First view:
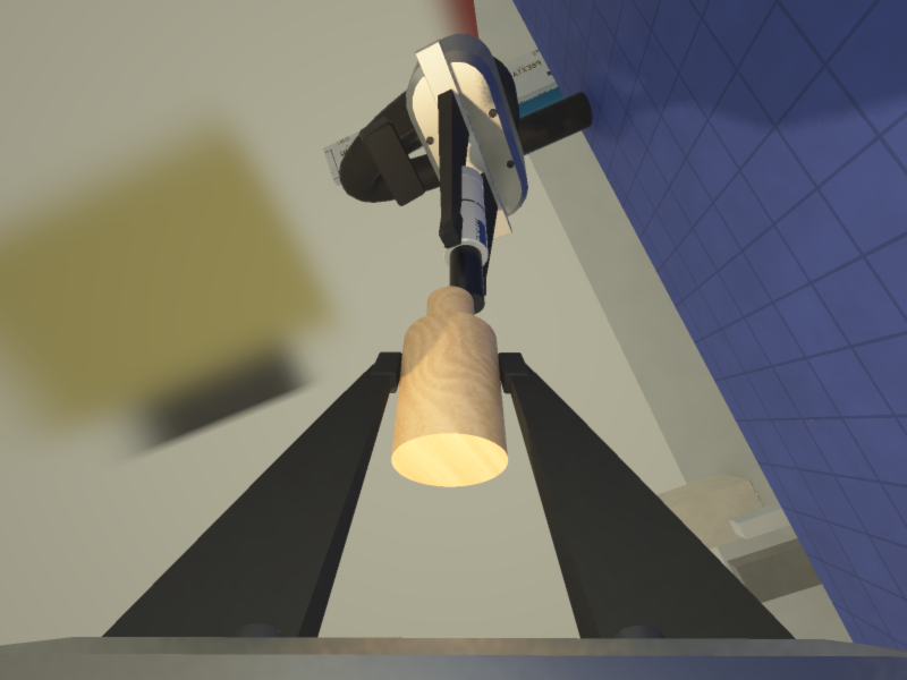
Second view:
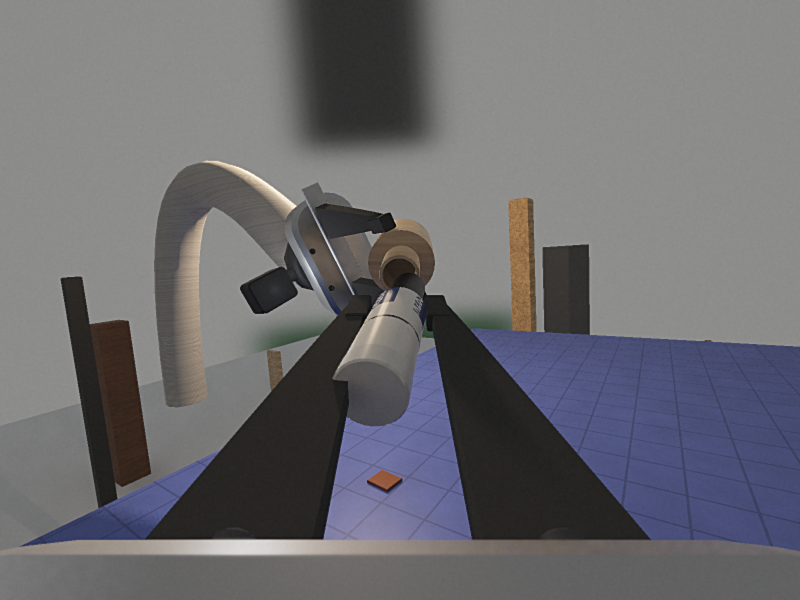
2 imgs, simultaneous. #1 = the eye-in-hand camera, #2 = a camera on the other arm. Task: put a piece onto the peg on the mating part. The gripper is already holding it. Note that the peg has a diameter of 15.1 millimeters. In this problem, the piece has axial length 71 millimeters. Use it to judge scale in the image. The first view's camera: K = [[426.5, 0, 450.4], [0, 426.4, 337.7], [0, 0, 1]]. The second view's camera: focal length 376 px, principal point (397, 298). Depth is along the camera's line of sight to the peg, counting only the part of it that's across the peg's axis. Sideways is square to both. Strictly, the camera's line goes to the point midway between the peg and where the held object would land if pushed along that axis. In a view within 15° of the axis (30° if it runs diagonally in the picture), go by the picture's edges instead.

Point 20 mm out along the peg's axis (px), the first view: (468, 342)
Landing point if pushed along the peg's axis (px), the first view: (450, 301)
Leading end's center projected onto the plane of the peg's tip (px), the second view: (399, 275)

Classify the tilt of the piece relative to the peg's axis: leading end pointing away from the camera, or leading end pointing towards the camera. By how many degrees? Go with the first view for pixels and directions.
6° away

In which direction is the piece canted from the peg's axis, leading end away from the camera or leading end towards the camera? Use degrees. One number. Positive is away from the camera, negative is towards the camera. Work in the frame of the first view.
6
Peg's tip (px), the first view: (467, 304)
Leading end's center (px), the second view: (399, 275)
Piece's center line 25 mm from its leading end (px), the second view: (401, 262)
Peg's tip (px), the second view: (409, 287)
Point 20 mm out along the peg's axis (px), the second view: (413, 275)

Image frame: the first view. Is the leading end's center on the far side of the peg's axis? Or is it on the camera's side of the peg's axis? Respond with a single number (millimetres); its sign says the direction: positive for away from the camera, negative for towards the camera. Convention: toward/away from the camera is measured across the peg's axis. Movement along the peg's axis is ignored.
-2.3

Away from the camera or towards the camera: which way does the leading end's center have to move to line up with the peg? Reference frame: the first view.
Away
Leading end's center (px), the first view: (450, 303)
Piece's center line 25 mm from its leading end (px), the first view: (450, 348)

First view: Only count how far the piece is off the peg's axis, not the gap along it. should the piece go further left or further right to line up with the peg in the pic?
further right

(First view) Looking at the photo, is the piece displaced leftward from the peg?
Yes

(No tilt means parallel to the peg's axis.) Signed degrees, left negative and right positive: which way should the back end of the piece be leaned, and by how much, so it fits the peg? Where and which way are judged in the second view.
+5°
